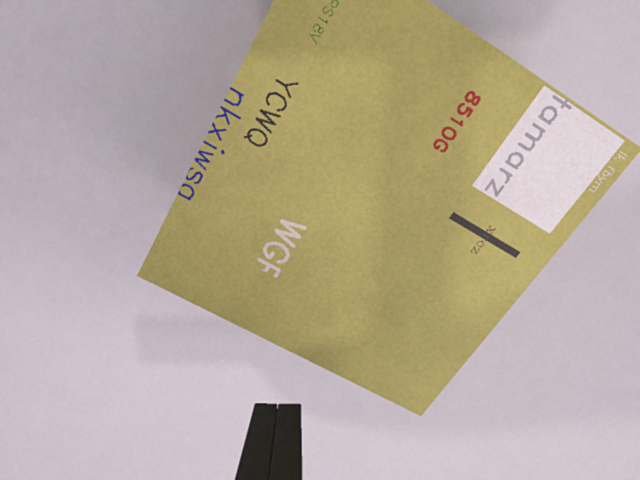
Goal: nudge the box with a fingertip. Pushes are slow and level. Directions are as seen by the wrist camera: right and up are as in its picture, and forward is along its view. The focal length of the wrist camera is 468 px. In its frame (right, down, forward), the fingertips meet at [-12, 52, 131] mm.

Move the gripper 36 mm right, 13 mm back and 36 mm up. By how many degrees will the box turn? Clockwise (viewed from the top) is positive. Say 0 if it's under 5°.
-25
